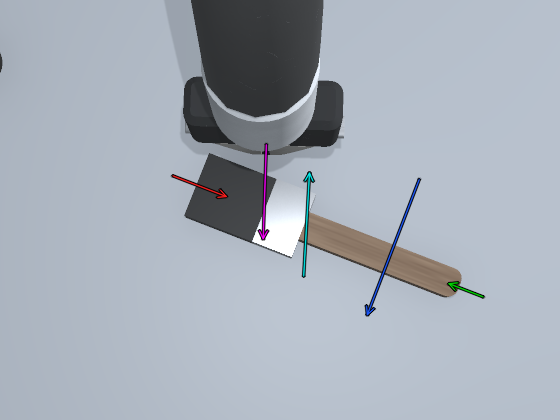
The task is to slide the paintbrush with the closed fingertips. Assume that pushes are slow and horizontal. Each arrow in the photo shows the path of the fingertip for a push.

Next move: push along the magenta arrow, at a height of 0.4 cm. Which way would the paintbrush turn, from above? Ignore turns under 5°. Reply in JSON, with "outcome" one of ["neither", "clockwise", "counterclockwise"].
{"outcome": "counterclockwise"}
